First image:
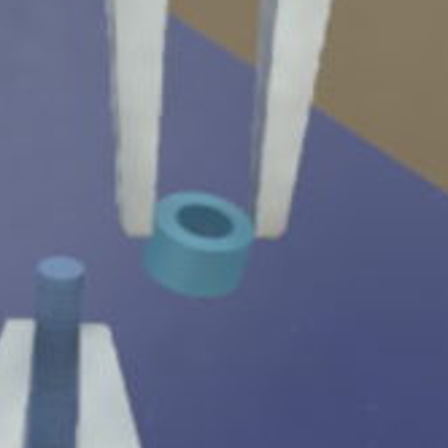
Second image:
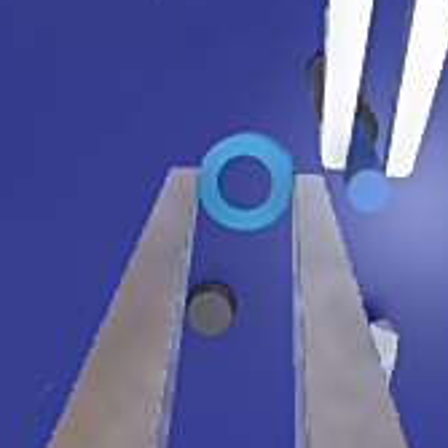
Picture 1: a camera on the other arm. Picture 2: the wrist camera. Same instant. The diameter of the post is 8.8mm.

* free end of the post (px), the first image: [61, 267]
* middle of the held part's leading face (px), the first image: [191, 267]
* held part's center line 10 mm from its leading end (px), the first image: [203, 223]
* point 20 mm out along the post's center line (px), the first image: [66, 169]
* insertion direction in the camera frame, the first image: [-0.04, 0.87, 0.49]
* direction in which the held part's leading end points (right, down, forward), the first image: [-0.13, 0.78, 0.62]
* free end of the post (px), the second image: [368, 190]
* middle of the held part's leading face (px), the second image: [250, 177]
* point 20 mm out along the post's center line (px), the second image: [378, 219]
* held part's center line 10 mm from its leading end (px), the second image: [244, 182]
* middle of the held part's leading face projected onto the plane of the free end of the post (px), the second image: [250, 175]
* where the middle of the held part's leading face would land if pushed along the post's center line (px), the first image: [190, 275]
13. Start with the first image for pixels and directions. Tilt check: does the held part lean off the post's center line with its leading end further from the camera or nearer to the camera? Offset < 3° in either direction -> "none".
further
